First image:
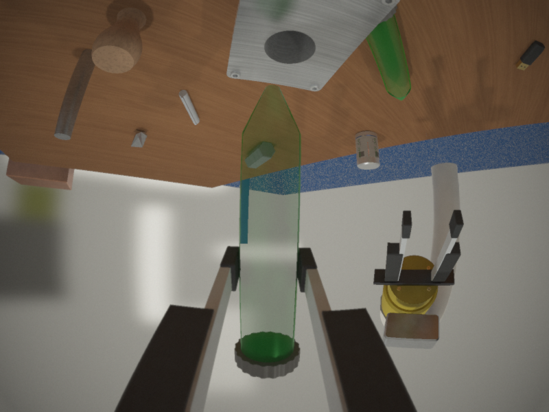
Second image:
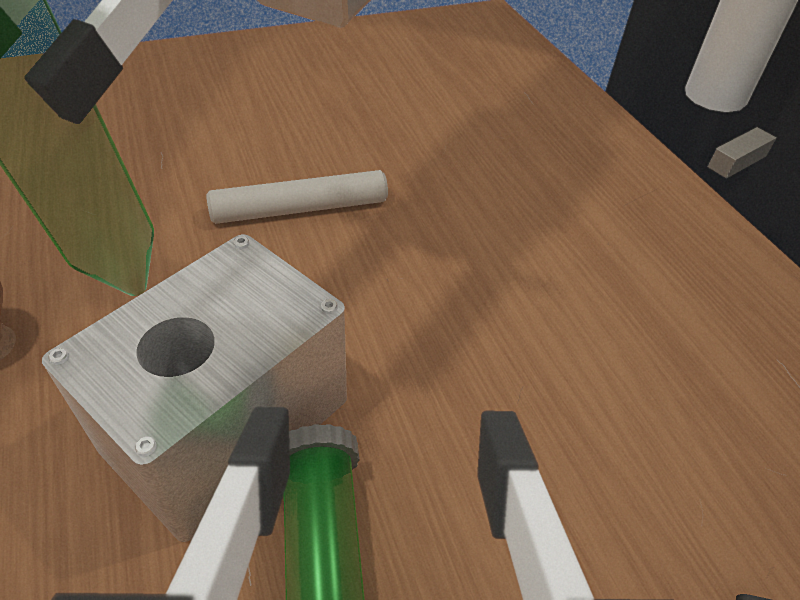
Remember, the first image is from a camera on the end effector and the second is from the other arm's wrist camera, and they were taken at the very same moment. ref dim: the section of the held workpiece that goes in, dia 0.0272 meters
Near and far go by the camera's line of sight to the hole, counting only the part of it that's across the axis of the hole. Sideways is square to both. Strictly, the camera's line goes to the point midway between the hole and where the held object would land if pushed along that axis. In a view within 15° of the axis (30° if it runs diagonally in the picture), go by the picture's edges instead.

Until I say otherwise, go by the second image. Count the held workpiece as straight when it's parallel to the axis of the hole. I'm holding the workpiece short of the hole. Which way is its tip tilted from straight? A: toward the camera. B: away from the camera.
B
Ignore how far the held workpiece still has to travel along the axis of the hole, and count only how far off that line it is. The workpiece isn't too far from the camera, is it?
Yes, it is.
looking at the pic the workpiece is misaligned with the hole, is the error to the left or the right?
to the left
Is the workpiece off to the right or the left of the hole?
It's off to the left.
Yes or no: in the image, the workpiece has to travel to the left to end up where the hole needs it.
No
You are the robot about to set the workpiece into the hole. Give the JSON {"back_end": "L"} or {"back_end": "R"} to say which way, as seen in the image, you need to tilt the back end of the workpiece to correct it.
{"back_end": "R"}
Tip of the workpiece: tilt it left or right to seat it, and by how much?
Left by 6°
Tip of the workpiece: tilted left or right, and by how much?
Right by 6°
